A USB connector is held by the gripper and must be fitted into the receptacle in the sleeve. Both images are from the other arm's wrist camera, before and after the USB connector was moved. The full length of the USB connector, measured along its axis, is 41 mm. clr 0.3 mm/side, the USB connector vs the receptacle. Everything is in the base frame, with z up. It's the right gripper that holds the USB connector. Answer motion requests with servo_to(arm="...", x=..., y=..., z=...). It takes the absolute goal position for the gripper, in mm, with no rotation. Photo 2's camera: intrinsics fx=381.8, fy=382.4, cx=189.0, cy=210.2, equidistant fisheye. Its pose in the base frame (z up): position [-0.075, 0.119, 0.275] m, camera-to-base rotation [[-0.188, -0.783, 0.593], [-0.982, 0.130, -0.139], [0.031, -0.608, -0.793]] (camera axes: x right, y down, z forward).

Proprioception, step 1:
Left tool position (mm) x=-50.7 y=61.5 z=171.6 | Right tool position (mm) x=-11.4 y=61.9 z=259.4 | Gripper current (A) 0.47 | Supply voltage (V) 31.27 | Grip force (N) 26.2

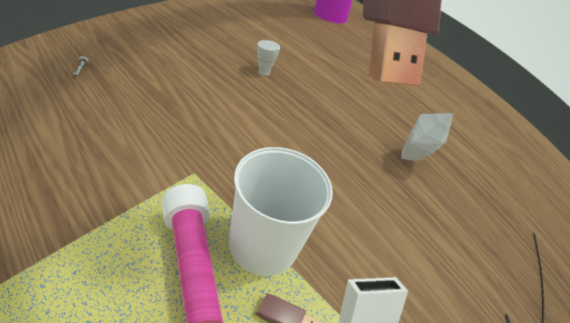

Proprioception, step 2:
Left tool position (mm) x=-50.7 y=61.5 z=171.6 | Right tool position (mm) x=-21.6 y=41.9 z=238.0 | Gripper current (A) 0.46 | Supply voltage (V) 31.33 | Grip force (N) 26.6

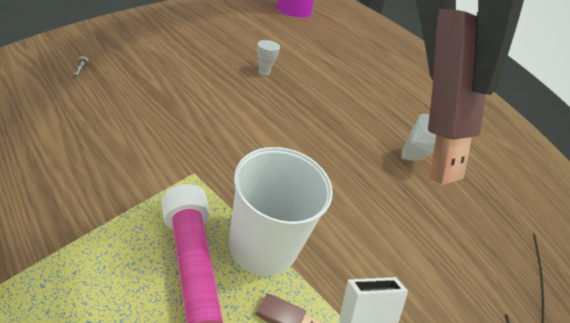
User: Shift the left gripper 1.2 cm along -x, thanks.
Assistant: servo_to(arm="left", x=-62.7, y=61.5, z=171.6)
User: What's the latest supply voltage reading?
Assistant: 31.33 V
